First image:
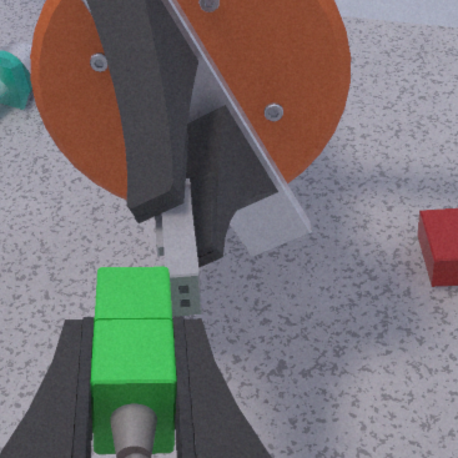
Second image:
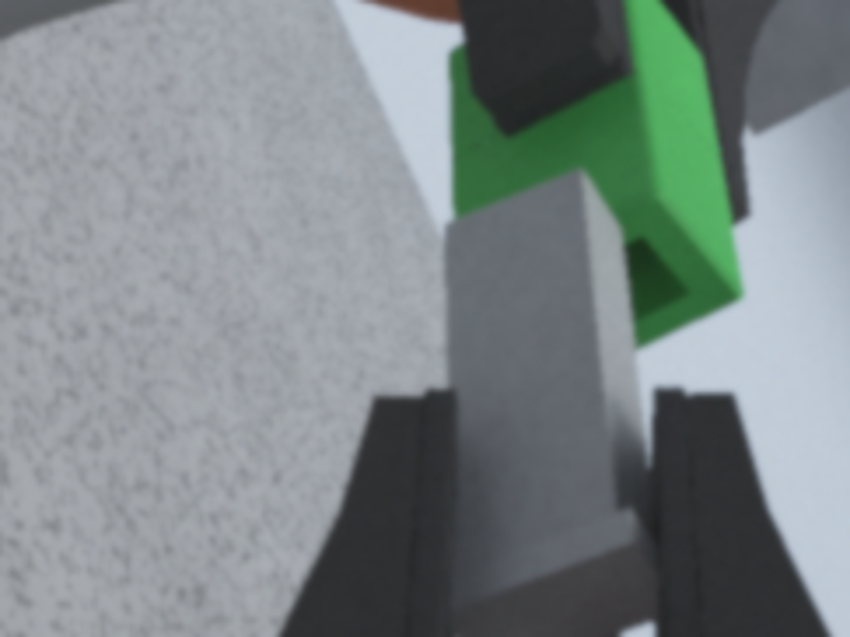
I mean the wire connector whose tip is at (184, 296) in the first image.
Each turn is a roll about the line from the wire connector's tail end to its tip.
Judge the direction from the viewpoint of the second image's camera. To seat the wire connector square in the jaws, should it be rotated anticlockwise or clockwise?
Clockwise
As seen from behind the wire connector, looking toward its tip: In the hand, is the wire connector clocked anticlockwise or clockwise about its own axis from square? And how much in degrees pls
Anticlockwise, 25.9°
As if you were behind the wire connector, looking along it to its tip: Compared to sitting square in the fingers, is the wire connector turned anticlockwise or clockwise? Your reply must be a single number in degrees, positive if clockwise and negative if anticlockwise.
-25.9
